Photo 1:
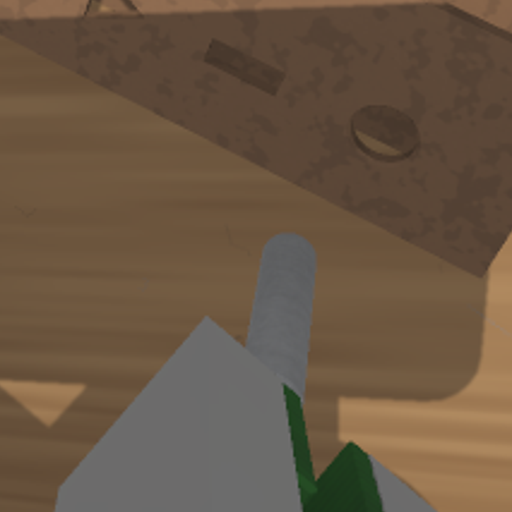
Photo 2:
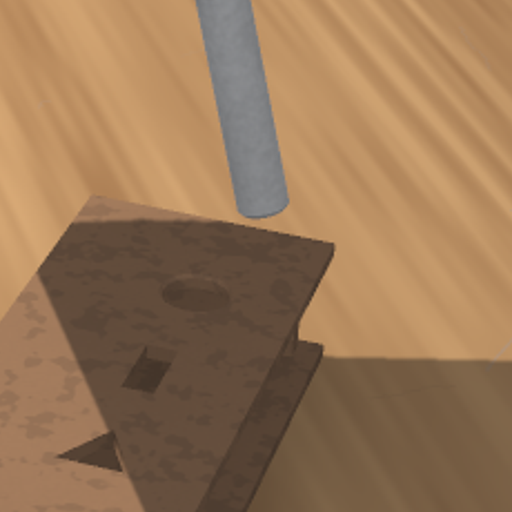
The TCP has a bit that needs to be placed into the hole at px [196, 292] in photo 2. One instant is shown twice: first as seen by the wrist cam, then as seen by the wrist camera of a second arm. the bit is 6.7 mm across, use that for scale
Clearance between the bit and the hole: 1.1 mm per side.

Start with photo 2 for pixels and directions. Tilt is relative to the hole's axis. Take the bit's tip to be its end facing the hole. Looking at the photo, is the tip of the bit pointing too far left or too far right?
It's pointing too far right.
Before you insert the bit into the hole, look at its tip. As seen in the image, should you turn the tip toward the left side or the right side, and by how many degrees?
The left side, 15 degrees
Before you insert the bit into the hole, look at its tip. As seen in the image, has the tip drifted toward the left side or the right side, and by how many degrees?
The right side, 15 degrees
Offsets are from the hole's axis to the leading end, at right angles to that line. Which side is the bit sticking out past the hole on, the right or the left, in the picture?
right
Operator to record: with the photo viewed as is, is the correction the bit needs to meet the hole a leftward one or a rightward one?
Leftward
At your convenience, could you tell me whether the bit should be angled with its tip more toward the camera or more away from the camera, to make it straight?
Away
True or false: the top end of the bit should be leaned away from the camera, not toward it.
False
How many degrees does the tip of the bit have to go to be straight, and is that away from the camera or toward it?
9°, away from the camera
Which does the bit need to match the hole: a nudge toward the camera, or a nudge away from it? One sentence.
It needs a nudge away from the camera.
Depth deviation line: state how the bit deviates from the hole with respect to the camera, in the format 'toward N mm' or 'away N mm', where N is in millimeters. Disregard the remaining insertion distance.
toward 7.3 mm
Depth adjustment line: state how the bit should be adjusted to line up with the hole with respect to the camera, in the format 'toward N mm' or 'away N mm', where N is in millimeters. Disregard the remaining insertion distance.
away 7.3 mm
